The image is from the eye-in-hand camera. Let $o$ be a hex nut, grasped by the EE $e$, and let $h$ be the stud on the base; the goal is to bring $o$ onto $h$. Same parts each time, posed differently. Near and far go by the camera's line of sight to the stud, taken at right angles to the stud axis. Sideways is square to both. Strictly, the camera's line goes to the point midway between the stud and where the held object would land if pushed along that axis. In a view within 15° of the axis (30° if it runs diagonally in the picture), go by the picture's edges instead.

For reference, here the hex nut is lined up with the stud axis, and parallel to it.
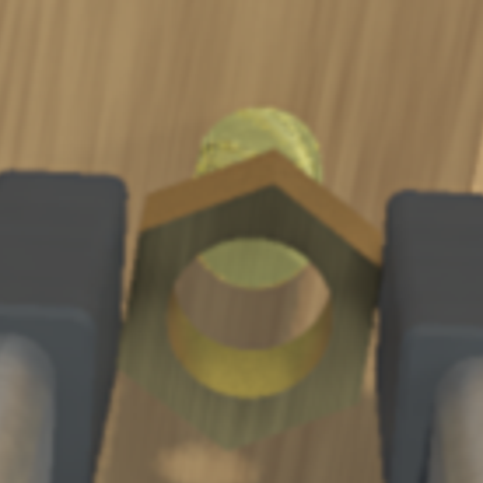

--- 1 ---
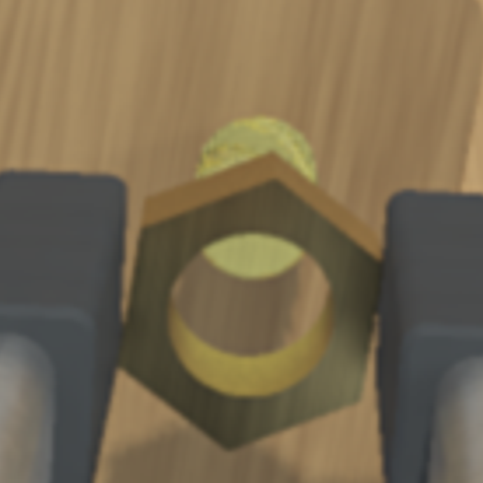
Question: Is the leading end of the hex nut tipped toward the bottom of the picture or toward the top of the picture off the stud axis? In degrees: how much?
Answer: up, 1°
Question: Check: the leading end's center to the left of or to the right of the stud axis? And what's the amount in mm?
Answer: 0 mm
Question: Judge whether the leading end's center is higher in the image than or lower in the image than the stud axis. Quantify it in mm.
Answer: 0 mm
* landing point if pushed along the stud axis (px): [254, 213]
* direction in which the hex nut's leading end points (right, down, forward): [-0.10, -0.13, 0.99]

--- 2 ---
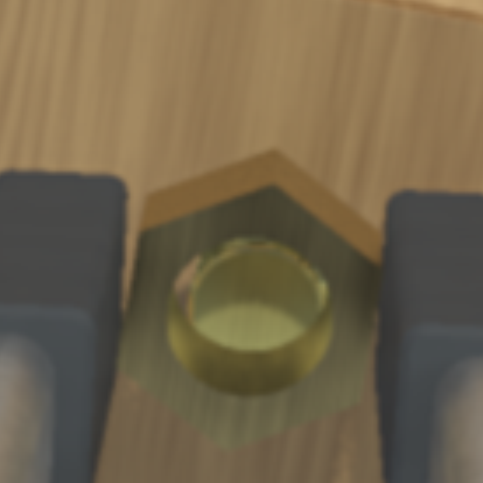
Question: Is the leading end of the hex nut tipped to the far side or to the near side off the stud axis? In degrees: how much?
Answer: far side, 5°
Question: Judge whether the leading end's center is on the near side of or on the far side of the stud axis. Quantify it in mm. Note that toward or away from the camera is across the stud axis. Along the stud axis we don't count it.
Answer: near side, 4 mm
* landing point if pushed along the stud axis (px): [258, 255]
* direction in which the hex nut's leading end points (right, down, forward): [-0.07, -0.19, 0.98]

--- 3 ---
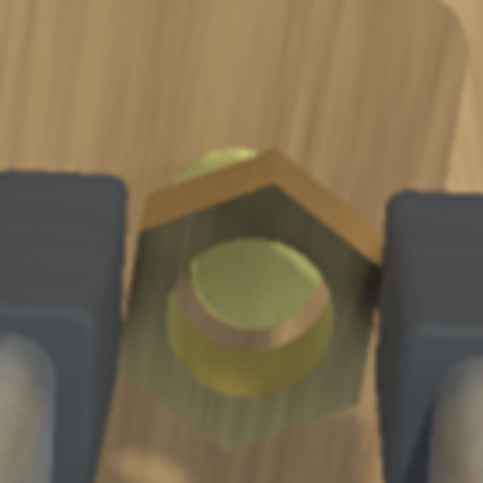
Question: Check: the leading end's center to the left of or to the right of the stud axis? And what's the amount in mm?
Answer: left, 1 mm
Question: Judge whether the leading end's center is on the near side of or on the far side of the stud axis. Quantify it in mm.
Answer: near side, 2 mm
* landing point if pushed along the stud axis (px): [236, 243]
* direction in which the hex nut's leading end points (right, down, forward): [-0.07, -0.19, 0.98]

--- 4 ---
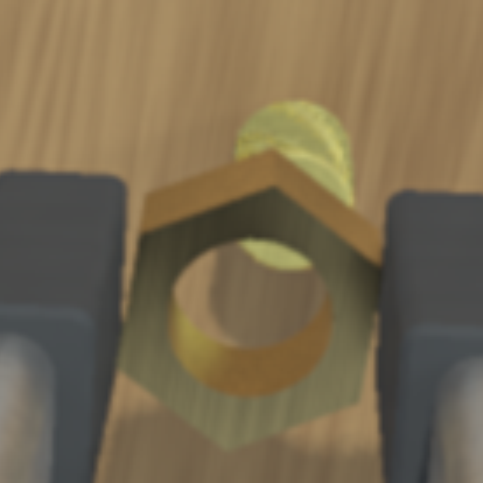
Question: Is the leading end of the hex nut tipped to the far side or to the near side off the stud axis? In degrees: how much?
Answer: near side, 1°
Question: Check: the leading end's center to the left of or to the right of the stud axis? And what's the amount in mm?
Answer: left, 3 mm
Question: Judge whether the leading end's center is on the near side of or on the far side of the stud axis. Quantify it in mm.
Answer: near side, 2 mm
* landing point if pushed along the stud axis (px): [257, 180]
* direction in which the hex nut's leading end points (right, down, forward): [-0.08, -0.21, 0.97]

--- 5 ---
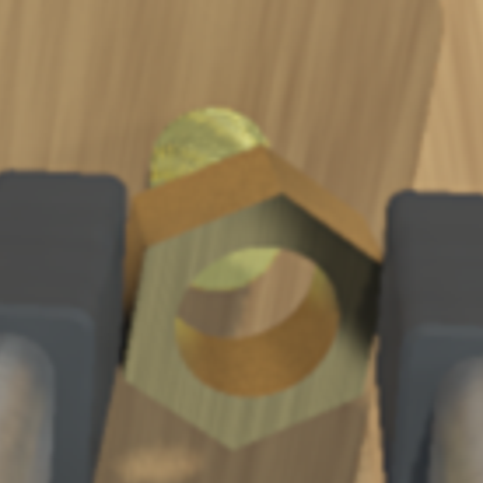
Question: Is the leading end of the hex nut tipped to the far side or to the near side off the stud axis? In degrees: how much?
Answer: near side, 4°
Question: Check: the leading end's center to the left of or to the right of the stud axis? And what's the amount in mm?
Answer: right, 1 mm
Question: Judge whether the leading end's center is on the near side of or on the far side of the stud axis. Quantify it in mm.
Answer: near side, 4 mm
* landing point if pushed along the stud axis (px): [224, 181]
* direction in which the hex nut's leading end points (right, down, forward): [-0.24, -0.30, 0.92]
